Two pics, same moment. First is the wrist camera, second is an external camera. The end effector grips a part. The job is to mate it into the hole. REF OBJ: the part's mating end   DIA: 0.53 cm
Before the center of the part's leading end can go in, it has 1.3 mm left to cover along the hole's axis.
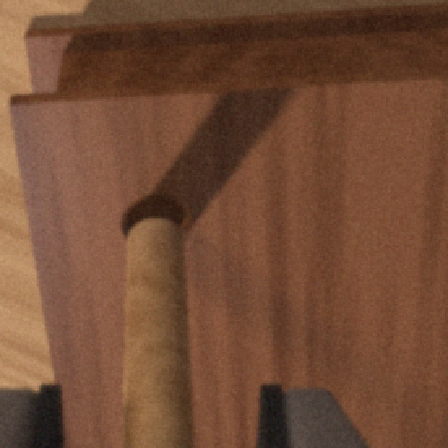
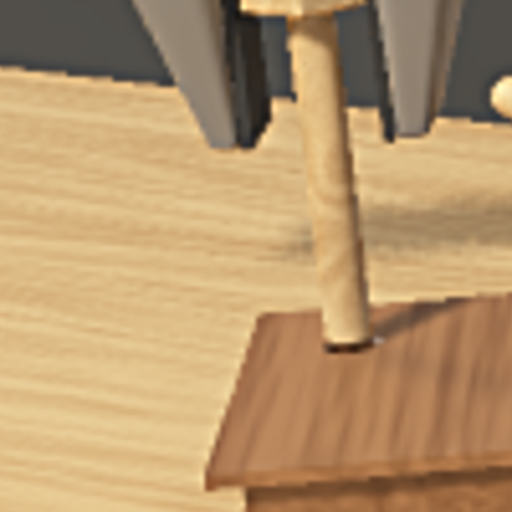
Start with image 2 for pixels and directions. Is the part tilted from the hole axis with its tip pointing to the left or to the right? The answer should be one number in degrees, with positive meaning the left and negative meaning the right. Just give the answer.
0.4
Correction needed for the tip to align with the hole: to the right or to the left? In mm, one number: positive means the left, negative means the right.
-0.2
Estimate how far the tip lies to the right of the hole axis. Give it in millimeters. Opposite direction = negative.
-0.2
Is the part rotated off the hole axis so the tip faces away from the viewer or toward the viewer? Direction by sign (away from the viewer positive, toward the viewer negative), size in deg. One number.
0.1
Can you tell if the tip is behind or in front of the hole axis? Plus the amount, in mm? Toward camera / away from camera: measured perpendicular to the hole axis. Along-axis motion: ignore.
0.9 mm in front
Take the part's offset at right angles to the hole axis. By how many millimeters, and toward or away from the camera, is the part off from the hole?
0.9 mm toward the camera.
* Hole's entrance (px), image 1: (156, 224)
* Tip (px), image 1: (156, 240)
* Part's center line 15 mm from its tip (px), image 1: (157, 360)
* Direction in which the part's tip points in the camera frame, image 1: [-0.01, -0.49, 0.87]
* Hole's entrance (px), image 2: (353, 343)
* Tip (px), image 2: (349, 335)
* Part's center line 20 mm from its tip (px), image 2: (328, 162)
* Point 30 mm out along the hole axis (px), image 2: (319, 83)
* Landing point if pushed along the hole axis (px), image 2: (351, 346)
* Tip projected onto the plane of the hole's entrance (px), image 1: (156, 231)
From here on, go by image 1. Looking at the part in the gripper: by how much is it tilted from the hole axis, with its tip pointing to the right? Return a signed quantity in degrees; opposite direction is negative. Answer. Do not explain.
-0.4
